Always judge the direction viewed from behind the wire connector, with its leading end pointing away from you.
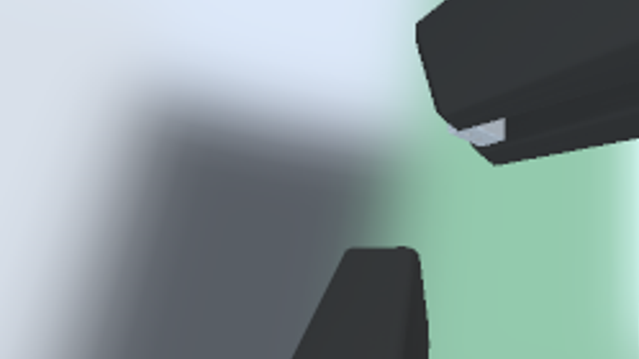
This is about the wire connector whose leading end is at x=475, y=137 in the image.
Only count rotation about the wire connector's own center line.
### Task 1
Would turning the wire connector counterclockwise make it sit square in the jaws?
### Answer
Yes
